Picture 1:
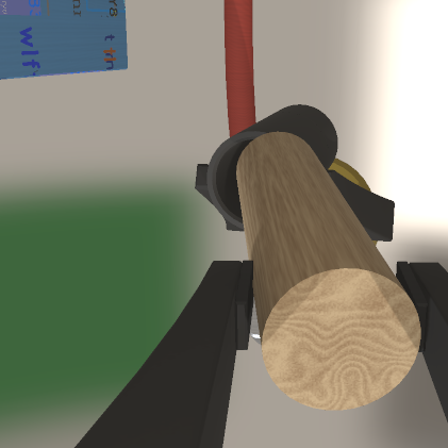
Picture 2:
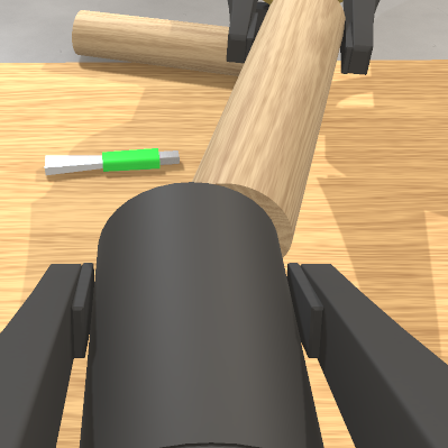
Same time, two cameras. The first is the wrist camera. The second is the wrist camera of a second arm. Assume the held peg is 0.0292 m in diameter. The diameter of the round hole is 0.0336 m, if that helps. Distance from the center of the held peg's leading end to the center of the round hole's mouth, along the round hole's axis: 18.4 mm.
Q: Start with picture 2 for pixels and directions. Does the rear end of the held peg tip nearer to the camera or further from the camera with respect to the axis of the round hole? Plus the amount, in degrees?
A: nearer, 1 deg

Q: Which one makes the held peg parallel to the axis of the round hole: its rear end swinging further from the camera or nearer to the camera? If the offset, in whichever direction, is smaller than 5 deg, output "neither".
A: neither

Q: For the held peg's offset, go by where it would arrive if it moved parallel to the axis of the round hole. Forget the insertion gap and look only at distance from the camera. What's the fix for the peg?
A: Move it toward the camera.

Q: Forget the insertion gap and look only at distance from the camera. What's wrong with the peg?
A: Too far from the camera.

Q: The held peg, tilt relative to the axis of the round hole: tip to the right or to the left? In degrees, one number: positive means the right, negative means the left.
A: -19

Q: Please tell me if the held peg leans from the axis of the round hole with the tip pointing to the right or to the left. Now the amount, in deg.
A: left, 19 deg
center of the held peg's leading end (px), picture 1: [277, 172]
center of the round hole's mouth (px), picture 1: [255, 182]
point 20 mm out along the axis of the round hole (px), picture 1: [242, 195]
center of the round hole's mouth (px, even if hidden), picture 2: [188, 254]
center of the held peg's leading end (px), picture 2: [234, 228]
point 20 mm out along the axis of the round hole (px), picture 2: [184, 198]
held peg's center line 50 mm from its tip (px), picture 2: [271, 119]
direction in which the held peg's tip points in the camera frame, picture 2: [-0.31, 0.64, -0.70]
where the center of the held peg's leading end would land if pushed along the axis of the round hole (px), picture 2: [241, 281]
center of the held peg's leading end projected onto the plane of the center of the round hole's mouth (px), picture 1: [288, 162]
